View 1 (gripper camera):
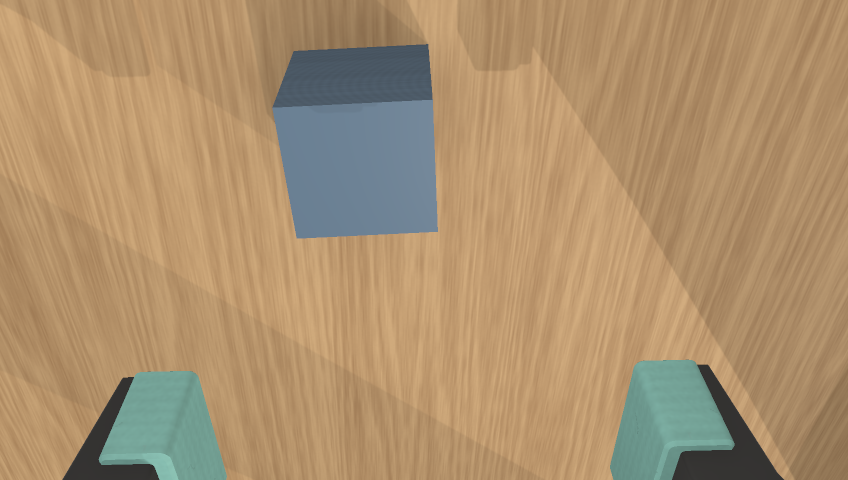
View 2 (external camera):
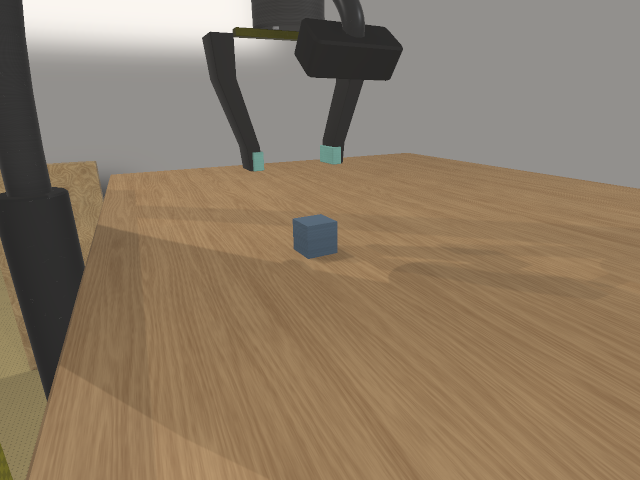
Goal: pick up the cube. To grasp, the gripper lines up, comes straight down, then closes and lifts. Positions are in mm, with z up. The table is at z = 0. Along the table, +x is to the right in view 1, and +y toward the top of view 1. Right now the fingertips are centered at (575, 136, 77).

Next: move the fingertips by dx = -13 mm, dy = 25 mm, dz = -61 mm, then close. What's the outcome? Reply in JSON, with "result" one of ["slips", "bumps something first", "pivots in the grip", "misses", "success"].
{"result": "success"}

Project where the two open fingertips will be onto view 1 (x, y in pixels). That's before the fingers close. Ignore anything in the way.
(197, 116) and (504, 110)

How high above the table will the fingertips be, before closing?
17 mm

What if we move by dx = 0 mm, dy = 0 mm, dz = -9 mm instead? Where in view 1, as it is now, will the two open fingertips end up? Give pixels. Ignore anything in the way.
(227, 382) and (606, 373)

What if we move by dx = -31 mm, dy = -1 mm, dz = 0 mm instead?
(18, 433) and (427, 423)

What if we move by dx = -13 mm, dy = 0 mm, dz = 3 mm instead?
(123, 442) and (539, 432)

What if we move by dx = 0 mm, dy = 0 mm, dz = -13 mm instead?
(231, 366) and (601, 358)

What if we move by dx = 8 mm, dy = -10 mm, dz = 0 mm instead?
(274, 466) and (658, 457)
